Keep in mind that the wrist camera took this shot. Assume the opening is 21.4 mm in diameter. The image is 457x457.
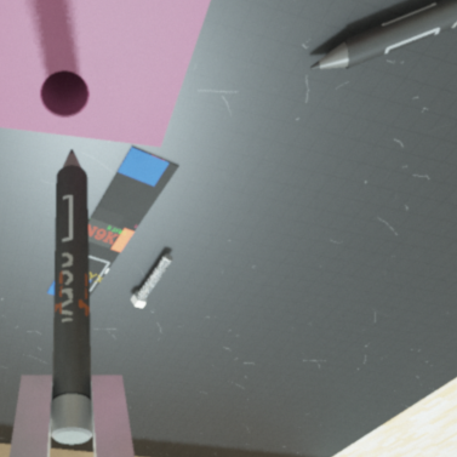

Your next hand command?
Move the held marker 3 mm to the left and 16 mm toward the viewer. Then push it straight in.

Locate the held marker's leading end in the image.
(71, 150)

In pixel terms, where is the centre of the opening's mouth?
(64, 95)

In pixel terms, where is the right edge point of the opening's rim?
(88, 95)

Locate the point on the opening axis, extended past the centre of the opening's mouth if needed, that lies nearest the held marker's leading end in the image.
(64, 119)

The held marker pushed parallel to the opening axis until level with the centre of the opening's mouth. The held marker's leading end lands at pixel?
(71, 127)

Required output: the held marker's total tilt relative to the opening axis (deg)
0
